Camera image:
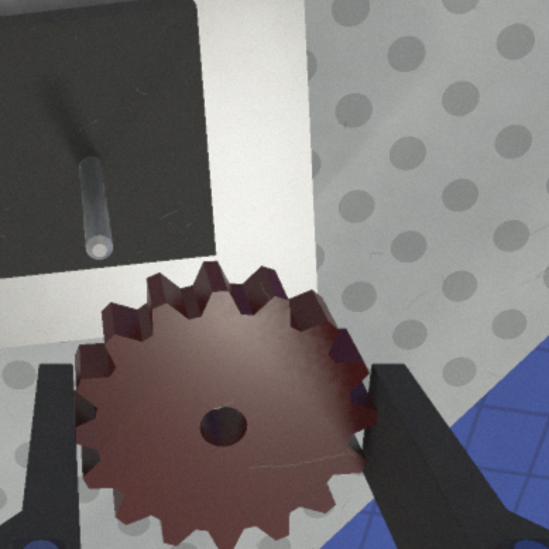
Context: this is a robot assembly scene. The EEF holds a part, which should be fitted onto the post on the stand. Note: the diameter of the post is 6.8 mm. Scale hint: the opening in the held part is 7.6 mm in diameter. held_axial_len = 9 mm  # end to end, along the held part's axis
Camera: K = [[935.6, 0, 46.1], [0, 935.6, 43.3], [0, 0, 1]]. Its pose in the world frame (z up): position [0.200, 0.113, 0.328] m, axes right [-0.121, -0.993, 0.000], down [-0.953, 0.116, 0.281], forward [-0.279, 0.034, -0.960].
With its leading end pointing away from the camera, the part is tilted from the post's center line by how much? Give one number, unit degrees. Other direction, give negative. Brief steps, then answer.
Leading end at [213, 390]
10 mm back along its center line: [224, 429]
If it were straight, that would be at [224, 429]
The difference has a component of 0.0 px towards the camera
At about 5.25 px/mm, that's 0.0 / 5.25 = 0.0 mm
Its rear end leans asin(0.0 / 10) = 0° that way
=> 0
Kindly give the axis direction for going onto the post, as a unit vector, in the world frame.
[0.00, 0.00, -1.00]
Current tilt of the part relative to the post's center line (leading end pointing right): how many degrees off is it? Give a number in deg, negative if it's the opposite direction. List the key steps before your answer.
Leading end at [213, 390]
10 mm back along its center line: [224, 429]
If it were straight, that would be at [224, 429]
The difference has a component of 0.0 px left
At about 6.28 px/mm, that's 0.0 / 6.28 = 0.0 mm
Its rear end leans asin(0.0 / 10) = 0° that way
=> 0
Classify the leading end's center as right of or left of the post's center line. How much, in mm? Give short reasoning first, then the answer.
Leading end at [213, 390], post at [99, 250]
Gap along the axis ≈ 72.0 mm
Pushed straight on, it lands at [163, 202]
Its miss has a component of 71.1 px right
Scale that way ≈ 4.07 px/mm
Offset = 71.1 / 4.07 = 17.5 mm
=> 17.5 mm right
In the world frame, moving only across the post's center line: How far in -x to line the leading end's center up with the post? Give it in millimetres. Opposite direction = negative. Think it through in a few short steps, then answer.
Move right ≈ -17.5 mm, along [0.07, -1.00, 0.00]
Move away from the camera ≈ 10.0 mm, along [-1.00, -0.07, 0.00]
x: -17.5 × 0.07 + 10.0 × -1.0 = -11.2 mm
=> 11.2
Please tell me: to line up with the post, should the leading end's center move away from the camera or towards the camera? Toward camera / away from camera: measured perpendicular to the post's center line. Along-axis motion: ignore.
away
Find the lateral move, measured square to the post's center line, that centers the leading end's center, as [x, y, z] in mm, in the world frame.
[-11.2, 16.7, 0.0]
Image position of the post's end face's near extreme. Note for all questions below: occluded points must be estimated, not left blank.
[98, 244]
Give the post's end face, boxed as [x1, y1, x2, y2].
[92, 244, 106, 257]
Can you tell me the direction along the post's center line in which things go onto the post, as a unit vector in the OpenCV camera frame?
[0.00, -0.28, 0.96]
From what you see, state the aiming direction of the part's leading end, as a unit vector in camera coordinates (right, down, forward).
[0.00, -0.28, 0.96]
